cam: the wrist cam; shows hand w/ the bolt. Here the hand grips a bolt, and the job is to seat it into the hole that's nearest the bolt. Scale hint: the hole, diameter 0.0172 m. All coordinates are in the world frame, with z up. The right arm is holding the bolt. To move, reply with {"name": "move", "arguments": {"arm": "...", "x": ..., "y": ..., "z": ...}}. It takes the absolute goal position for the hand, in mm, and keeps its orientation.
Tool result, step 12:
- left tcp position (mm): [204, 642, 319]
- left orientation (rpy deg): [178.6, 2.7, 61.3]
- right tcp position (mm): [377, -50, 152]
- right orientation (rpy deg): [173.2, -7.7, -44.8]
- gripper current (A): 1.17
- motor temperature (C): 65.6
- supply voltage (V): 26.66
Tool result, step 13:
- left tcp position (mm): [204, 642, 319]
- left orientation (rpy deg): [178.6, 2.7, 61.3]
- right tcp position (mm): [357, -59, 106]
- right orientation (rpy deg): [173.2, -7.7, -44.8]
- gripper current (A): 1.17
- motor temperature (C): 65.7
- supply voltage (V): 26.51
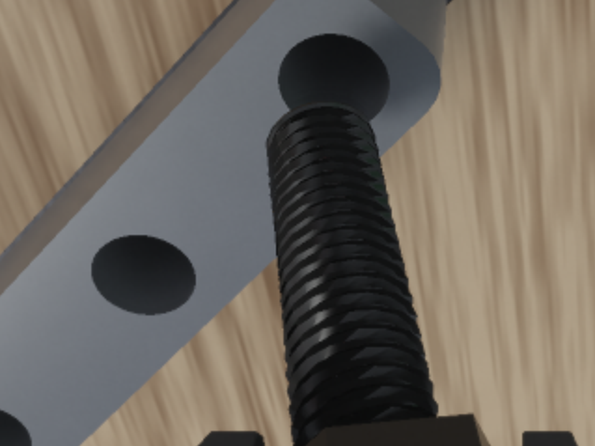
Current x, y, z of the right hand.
[357, -59, 106]
